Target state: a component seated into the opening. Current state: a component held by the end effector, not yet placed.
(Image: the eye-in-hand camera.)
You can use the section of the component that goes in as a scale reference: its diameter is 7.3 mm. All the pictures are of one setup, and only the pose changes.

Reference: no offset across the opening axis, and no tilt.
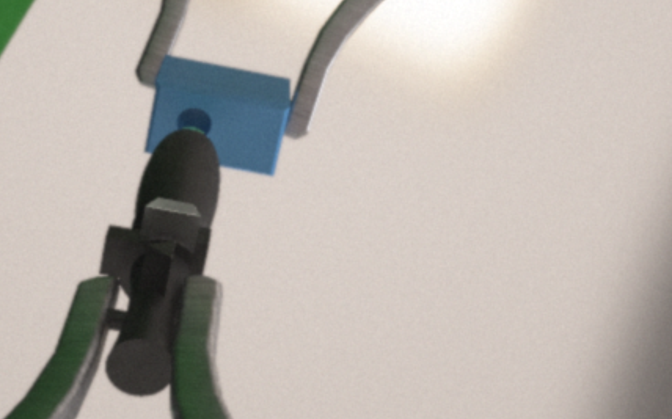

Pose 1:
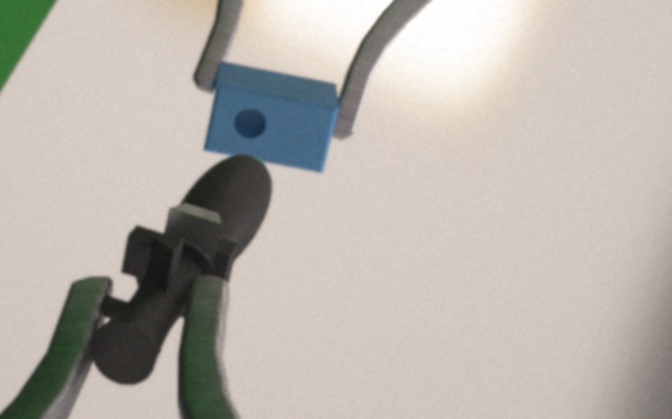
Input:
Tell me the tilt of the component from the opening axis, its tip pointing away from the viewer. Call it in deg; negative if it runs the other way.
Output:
4

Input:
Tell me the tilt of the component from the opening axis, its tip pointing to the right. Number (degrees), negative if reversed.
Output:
13
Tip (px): (251, 171)
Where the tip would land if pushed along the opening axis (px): (256, 120)
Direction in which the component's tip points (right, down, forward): [0.21, -0.20, 0.96]
